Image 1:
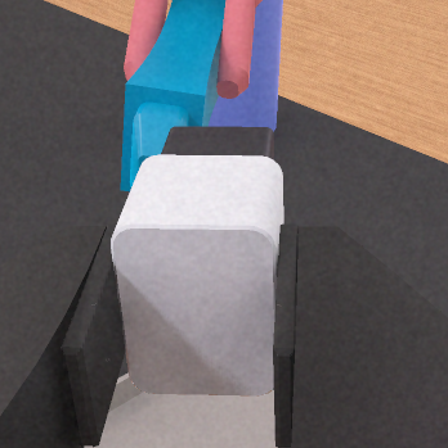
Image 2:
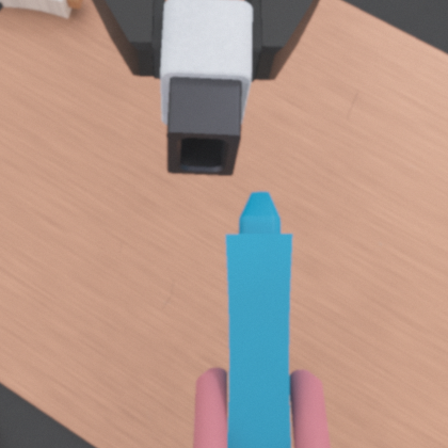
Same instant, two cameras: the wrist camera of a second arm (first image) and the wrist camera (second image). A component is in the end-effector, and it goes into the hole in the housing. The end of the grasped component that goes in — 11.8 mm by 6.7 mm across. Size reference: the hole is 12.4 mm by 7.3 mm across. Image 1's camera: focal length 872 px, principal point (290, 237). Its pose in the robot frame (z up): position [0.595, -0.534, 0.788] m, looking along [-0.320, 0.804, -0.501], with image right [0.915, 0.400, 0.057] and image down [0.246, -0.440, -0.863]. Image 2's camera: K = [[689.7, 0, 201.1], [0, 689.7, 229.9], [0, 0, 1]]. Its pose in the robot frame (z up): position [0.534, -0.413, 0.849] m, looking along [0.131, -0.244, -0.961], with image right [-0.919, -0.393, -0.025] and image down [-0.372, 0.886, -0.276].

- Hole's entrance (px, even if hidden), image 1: (224, 192)
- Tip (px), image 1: (149, 175)
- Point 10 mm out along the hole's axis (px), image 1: (232, 154)
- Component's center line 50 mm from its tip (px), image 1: (199, 40)
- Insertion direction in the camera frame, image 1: [-0.04, 0.53, -0.85]
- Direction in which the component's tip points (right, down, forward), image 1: [-0.03, 0.53, -0.85]
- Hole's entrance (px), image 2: (201, 155)
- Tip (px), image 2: (260, 197)
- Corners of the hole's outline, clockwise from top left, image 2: (180, 138), (226, 140), (221, 170), (179, 169)
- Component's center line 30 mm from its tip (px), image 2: (260, 379)
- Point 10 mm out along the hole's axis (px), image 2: (200, 211)
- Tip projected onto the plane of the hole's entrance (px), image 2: (260, 161)
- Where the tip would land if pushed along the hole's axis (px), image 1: (140, 201)

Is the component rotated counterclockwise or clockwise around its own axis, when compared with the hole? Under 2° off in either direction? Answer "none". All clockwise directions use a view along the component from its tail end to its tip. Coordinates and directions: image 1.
Counterclockwise

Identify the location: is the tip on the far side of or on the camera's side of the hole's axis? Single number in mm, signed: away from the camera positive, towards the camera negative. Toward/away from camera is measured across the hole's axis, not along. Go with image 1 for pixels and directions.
+4.5

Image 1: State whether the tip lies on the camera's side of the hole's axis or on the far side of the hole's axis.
Far side

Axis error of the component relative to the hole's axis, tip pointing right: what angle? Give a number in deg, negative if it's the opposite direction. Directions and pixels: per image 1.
+0.2

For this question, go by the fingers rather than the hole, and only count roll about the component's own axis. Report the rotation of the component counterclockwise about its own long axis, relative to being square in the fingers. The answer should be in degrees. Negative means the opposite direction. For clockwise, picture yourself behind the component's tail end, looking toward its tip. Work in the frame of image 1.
+5.8

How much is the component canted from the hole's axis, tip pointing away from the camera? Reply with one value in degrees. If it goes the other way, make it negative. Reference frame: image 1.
-0.2

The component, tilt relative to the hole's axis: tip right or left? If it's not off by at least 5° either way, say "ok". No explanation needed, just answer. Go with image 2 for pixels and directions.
ok
